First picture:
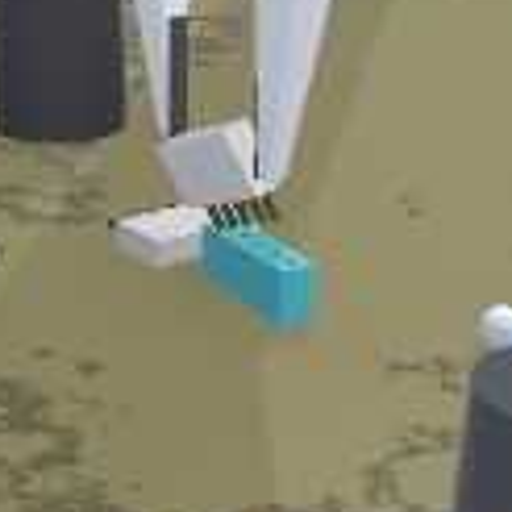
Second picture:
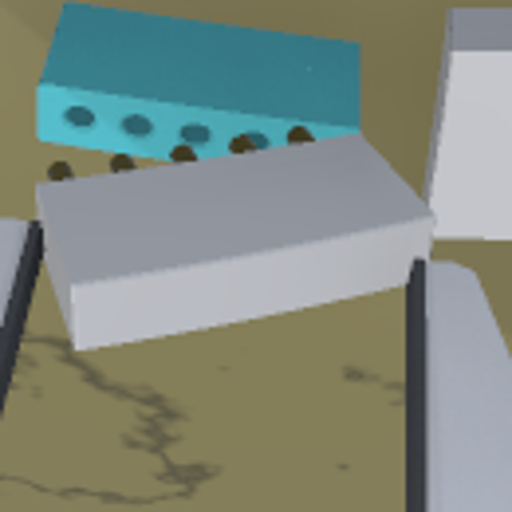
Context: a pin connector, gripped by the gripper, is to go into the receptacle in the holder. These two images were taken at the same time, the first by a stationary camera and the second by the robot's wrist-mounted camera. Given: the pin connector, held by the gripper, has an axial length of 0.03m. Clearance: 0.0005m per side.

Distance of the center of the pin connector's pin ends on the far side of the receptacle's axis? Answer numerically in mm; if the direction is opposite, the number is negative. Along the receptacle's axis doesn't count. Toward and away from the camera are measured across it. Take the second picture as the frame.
-4.0
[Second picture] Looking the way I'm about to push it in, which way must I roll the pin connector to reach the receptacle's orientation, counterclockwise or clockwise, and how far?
Clockwise, 4°.
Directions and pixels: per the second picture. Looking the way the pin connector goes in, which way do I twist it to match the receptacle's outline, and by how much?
Clockwise, 4°
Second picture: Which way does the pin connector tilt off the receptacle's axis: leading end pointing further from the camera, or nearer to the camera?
Further
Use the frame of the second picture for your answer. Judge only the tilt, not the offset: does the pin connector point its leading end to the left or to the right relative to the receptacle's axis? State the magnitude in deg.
21° left
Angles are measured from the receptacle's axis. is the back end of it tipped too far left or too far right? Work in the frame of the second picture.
right
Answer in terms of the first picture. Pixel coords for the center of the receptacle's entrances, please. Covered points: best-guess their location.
(257, 243)
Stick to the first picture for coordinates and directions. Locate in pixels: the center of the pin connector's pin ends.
(248, 224)
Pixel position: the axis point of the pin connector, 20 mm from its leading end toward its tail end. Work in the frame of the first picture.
(216, 163)
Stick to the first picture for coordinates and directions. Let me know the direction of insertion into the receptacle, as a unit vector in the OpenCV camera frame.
[0.03, 0.97, 0.24]
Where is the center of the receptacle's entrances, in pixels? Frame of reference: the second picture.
(195, 136)
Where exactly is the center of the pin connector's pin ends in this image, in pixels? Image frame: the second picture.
(181, 154)
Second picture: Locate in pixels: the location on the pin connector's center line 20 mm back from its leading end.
(232, 237)
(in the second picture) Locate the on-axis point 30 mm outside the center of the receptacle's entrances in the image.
(166, 319)
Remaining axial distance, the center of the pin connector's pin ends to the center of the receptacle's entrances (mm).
7.1 mm
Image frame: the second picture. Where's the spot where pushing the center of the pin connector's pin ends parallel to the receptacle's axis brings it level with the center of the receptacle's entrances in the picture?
(188, 115)
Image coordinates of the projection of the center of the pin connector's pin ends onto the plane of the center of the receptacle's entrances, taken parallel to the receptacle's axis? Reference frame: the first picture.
(248, 247)
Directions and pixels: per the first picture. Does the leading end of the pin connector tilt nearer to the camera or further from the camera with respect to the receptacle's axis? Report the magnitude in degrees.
8° nearer
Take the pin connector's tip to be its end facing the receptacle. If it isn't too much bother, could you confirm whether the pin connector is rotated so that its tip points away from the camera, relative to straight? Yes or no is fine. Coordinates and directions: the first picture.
No
